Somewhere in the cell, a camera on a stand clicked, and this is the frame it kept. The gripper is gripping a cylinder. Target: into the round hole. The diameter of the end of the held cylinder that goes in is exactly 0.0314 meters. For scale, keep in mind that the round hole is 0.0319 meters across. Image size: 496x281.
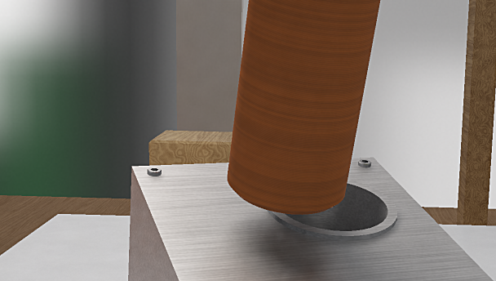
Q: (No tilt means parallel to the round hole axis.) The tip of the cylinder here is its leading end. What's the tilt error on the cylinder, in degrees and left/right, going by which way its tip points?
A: 2° left

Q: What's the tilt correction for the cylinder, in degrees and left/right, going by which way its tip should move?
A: 2° right

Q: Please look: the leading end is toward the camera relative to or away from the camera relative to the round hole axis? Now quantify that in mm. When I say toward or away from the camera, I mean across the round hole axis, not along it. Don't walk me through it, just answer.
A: Toward, 12 mm

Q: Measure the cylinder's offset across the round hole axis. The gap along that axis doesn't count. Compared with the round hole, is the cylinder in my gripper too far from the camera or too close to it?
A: It's too close to the camera.
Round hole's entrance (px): (331, 204)
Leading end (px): (285, 191)
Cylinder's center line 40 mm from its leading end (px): (307, 44)
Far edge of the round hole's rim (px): (333, 180)
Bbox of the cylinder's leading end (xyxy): [234, 170, 336, 214]
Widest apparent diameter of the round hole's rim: 113 px
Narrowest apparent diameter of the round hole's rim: 49 px
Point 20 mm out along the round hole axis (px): (341, 138)
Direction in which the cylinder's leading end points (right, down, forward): [-0.16, 0.90, 0.41]
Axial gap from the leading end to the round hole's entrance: 8 mm
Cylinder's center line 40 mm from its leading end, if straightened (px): (302, 44)
